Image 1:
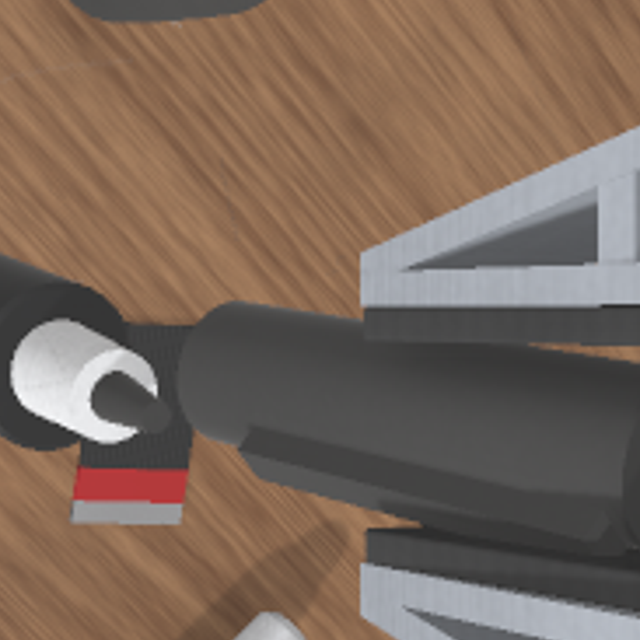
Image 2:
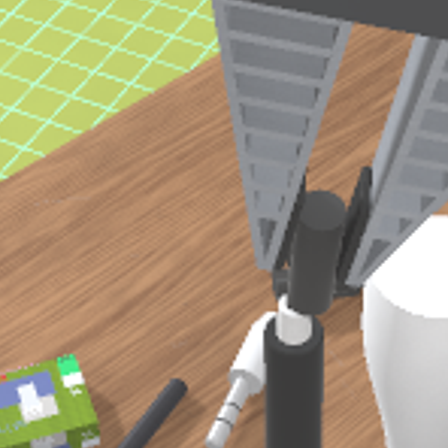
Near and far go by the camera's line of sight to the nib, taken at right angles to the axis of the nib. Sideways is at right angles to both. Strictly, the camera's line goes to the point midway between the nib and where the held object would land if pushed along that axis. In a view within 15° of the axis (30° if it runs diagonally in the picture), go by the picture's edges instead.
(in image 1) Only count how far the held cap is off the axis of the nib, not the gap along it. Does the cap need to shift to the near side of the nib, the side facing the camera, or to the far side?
near
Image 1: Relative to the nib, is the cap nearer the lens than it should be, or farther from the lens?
Farther
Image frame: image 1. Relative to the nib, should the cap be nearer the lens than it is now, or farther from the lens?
Nearer
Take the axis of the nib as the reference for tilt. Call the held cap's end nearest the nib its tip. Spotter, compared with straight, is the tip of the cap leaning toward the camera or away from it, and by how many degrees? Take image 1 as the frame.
Toward the camera, 9°
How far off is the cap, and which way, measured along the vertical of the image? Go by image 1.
6 mm toward the top
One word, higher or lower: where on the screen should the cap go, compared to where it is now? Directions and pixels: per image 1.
lower
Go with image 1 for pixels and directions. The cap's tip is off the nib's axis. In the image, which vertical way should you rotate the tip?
Up
